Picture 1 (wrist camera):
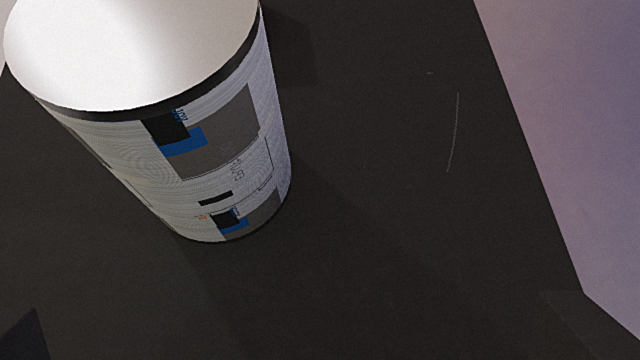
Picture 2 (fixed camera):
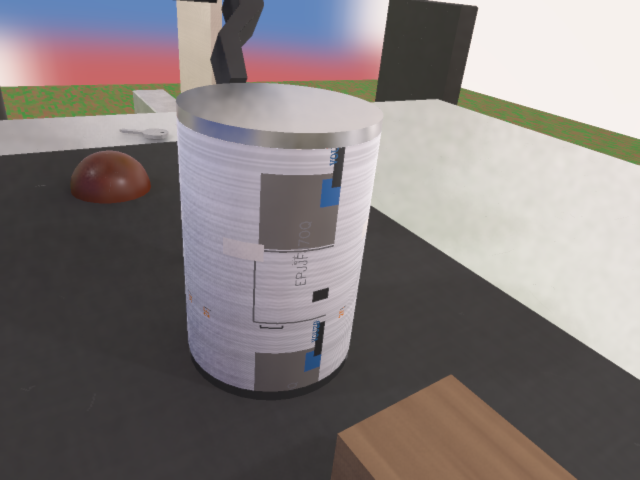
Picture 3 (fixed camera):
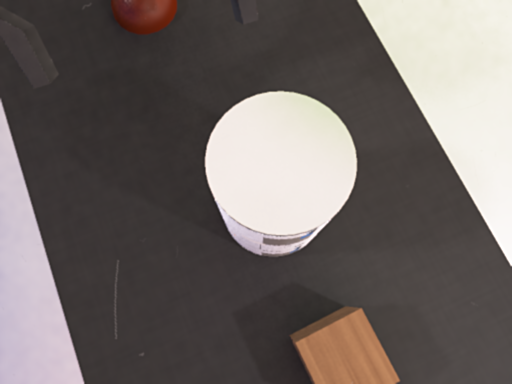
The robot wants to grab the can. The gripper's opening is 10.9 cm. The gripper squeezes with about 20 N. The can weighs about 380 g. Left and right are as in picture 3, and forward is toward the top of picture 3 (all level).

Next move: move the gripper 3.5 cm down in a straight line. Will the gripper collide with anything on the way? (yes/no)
no
